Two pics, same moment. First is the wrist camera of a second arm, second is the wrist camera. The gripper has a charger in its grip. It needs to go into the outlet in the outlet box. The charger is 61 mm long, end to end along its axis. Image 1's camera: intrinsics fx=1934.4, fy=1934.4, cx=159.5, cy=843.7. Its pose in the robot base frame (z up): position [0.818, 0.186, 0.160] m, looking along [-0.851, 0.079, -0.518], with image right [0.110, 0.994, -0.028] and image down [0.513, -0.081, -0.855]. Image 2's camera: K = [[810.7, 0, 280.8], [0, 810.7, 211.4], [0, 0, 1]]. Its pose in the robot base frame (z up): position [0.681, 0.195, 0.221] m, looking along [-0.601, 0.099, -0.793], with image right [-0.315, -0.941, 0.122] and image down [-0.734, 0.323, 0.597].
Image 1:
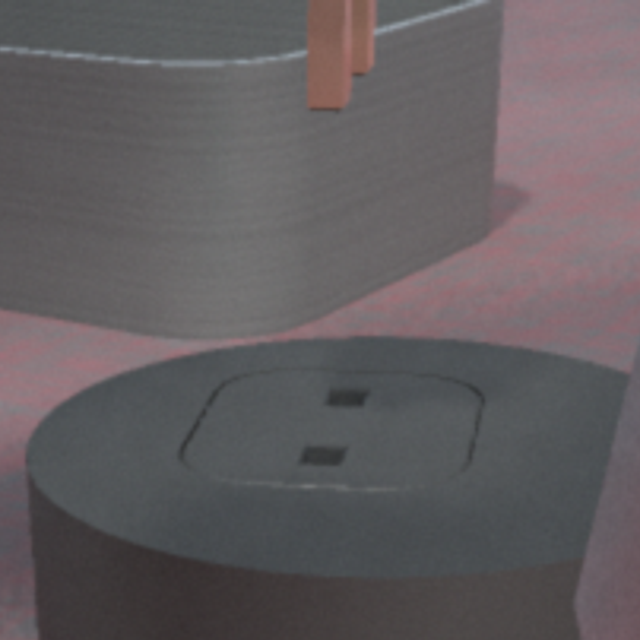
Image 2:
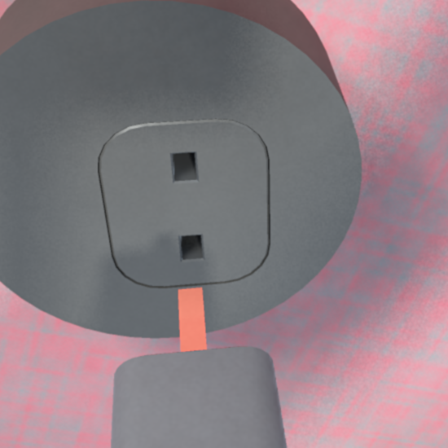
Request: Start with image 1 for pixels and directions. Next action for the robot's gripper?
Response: It's lined up and straight, so slide it straight in.

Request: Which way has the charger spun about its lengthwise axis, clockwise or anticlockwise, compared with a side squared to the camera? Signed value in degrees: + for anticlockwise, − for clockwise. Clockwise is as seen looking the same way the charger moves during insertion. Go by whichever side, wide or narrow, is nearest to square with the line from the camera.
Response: -7
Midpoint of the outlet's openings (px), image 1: [335, 424]
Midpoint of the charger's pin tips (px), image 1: [342, 88]
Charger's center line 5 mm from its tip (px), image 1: [343, 43]
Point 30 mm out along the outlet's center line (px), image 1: [340, 183]
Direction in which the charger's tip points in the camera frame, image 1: [0.03, 0.86, 0.52]
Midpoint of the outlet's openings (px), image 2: [188, 209]
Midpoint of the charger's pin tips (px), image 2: [195, 345]
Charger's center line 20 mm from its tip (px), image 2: [200, 436]
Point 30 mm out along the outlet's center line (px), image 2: [193, 303]
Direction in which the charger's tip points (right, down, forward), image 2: [-0.13, -0.60, 0.79]
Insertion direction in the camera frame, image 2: [-0.12, -0.60, 0.79]
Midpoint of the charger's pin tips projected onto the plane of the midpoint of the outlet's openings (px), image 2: [188, 210]
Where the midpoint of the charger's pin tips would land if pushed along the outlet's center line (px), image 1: [335, 424]

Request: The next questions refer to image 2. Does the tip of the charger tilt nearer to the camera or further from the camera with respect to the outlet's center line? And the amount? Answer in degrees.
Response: 0°
